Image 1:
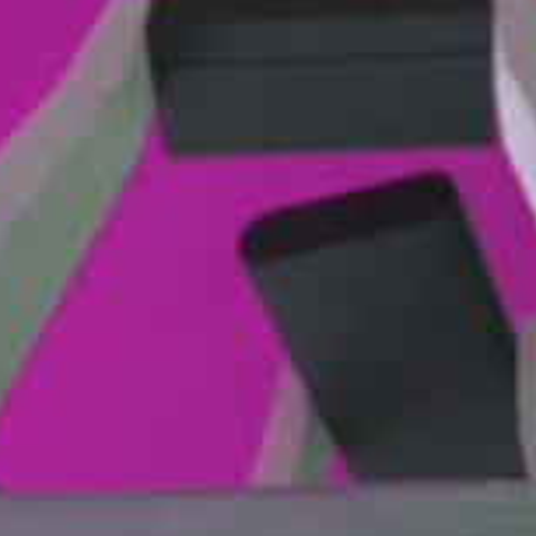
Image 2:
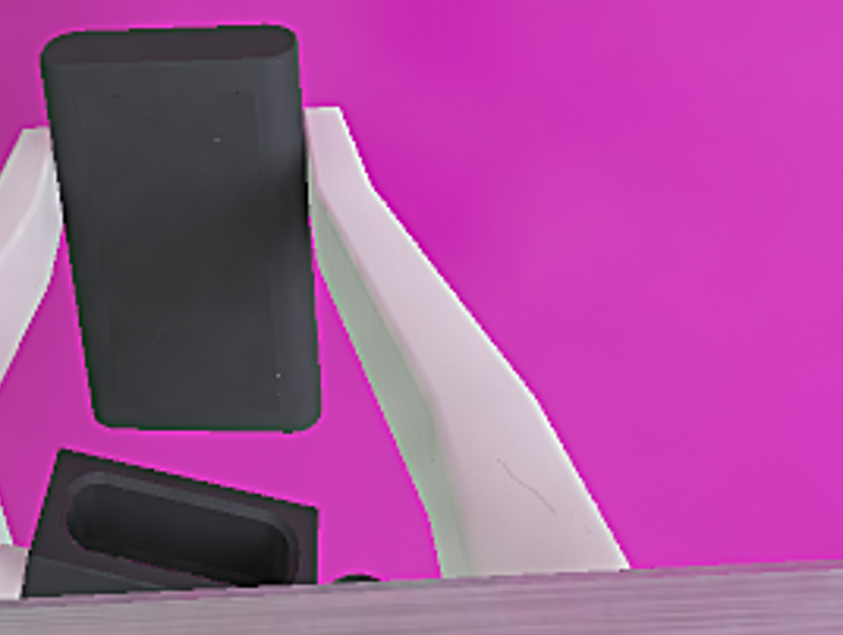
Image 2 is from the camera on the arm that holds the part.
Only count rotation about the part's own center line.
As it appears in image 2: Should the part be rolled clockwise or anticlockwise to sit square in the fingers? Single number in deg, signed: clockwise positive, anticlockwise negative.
-6
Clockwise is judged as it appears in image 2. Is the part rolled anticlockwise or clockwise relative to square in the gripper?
Clockwise
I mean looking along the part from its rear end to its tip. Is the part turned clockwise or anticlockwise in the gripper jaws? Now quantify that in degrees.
6° clockwise
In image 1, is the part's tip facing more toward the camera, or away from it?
Toward
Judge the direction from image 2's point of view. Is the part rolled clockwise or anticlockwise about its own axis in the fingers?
Clockwise
